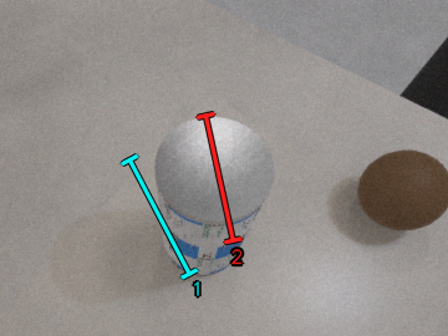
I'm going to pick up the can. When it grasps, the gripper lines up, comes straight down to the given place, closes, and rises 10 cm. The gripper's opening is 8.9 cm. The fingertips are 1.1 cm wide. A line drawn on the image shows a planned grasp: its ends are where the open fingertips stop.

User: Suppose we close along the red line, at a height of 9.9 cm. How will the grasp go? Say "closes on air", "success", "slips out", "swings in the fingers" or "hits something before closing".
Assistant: success
